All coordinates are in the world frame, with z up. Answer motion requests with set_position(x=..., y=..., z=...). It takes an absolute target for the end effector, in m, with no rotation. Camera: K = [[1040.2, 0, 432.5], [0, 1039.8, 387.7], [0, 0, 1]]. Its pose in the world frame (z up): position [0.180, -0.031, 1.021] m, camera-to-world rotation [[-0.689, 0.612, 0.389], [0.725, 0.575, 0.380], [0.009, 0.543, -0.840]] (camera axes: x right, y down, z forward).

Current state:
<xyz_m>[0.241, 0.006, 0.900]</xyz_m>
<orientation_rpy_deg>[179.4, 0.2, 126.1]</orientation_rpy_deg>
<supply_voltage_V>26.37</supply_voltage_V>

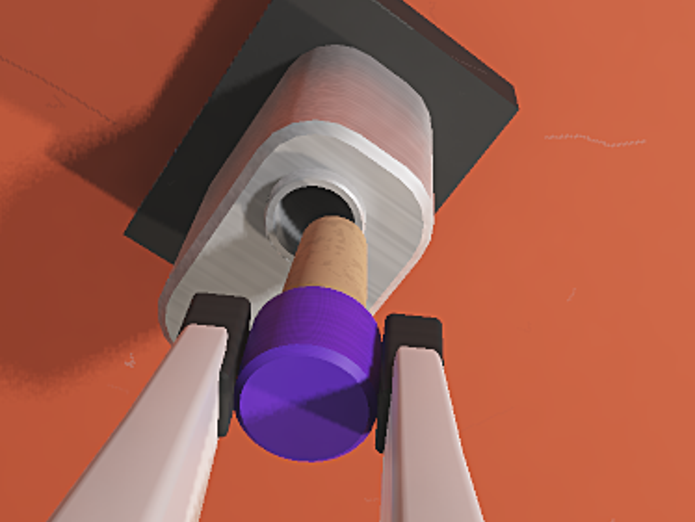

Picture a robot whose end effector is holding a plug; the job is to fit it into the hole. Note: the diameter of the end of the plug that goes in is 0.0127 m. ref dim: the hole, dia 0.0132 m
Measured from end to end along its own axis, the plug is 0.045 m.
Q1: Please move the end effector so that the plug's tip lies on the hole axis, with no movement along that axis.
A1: set_position(x=0.242, y=0.002, z=0.900)
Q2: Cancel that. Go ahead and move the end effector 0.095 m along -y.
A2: set_position(x=0.241, y=-0.089, z=0.900)
